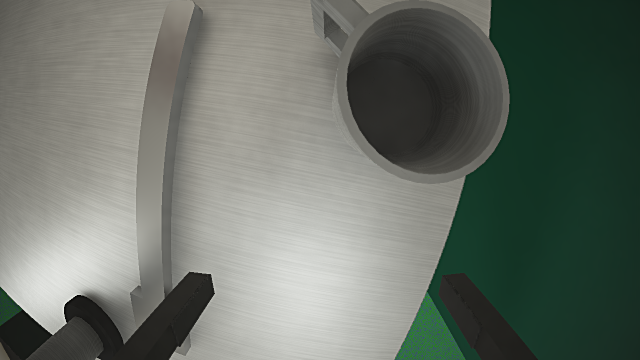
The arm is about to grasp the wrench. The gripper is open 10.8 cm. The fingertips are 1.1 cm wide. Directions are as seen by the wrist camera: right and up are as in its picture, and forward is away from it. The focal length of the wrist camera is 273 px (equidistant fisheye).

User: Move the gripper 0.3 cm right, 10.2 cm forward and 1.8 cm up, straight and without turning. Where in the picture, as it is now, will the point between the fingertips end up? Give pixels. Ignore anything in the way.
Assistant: [326, 218]

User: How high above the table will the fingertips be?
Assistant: -3.1 cm

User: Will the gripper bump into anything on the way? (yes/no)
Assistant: yes

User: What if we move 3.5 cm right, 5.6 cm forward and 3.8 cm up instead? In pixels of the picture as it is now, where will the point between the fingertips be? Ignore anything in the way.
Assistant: [379, 198]

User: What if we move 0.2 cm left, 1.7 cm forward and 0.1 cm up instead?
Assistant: [321, 276]

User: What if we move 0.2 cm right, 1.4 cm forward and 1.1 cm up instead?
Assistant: [330, 258]

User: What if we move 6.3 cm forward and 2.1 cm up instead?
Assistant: [324, 222]

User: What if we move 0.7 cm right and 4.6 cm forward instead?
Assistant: [336, 261]

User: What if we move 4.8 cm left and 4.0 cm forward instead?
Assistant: [245, 262]

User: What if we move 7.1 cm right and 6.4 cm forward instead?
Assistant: [424, 249]
